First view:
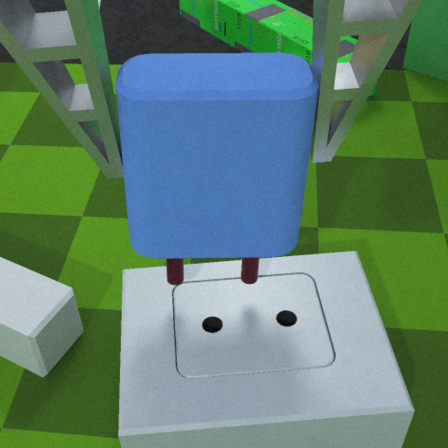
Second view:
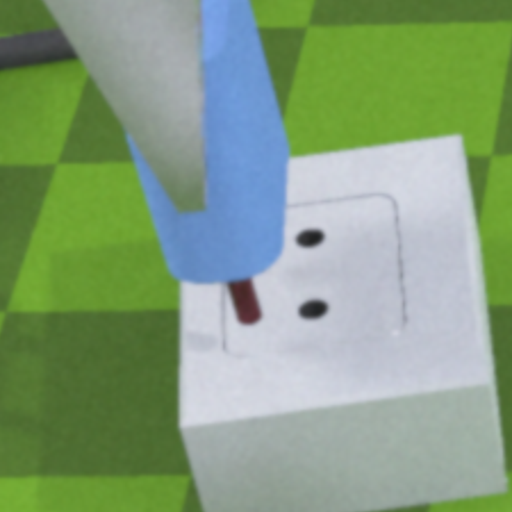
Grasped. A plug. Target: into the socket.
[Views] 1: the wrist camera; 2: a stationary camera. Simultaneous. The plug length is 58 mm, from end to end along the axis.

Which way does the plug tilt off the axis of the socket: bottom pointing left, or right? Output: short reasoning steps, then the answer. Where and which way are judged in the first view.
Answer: Bottom at [212, 280]
50 mm back along its center line: [216, 108]
If it were straight, that would be at [205, 114]
The difference has a component of 10.6 px right
At about 4.87 px/mm, that's 10.6 / 4.87 = 2.2 mm
Its top leans asin(2.2 / 50) = 3° that way, so its bottom points left
Answer: Left
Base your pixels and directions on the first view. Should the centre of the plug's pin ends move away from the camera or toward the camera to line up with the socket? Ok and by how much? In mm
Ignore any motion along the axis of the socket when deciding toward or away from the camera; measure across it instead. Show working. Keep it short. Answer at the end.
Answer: The first view: bottom at [212, 280], socket at [249, 321]
The second view: bottom at [253, 283], socket at [311, 273]
Let g be the gap along the axis, d the offset away from the first view's camera, and s the offset to the right in the first view
s ≈ -9.4 mm
In the first view it looks 10.2 mm out along the axis: 0.62 g + 0.78 d + 0.04 s = 10.2
In the second view it looks -10.0 mm across the axis (right is positive): -0.98 d + 0.21 s = -10.0
Solving: g = 6.8 mm, d = 8.2 mm
Answer: Toward, 8.2 mm
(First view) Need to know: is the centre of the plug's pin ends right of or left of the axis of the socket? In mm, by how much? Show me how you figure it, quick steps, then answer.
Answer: Bottom at [212, 280], socket at [249, 321]
Gap along the axis ≈ 6.8 mm
Pushed straight in, it lands at [213, 297]
Its miss has a component of 36.2 px left
Scale that way ≈ 3.85 px/mm
Offset = 36.2 / 3.85 = 9.4 mm
Answer: Left, 9.4 mm
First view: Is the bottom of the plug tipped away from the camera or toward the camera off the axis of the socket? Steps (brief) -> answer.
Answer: If it were straight, the plug would be seen about 42° from end-on
It's seen about 45° from end-on
Its top leans 45 - 42 = 3° away from the camera, so its bottom points toward the camera
Answer: Toward
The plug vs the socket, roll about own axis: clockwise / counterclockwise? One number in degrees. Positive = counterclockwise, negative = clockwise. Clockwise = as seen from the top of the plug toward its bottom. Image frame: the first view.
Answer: -3
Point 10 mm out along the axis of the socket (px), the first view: [250, 295]
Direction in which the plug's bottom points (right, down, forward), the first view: [0.00, 0.77, 0.64]
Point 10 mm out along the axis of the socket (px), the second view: [301, 229]
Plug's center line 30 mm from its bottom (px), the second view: [210, 140]
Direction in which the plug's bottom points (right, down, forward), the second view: [0.11, 0.73, 0.67]
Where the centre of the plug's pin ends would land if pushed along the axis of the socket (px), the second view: [260, 313]
